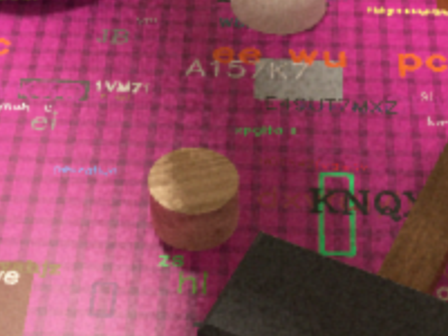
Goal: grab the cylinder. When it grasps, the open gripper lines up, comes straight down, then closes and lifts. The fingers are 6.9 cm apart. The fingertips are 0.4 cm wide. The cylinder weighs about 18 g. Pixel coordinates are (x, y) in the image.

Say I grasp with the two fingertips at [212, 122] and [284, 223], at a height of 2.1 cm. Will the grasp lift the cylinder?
No.
